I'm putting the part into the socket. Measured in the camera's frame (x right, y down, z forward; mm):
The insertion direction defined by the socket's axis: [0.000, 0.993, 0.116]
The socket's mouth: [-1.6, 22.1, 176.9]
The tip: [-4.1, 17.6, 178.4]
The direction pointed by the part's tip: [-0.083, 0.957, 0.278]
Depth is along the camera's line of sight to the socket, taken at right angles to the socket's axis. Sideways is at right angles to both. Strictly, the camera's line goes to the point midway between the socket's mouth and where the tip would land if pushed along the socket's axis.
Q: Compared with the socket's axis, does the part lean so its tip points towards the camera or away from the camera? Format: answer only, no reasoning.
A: away
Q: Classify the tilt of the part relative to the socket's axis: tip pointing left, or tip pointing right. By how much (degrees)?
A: left, 5°
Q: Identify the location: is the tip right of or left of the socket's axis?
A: left
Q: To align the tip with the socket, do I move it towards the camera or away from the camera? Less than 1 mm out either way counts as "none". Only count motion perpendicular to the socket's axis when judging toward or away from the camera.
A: towards
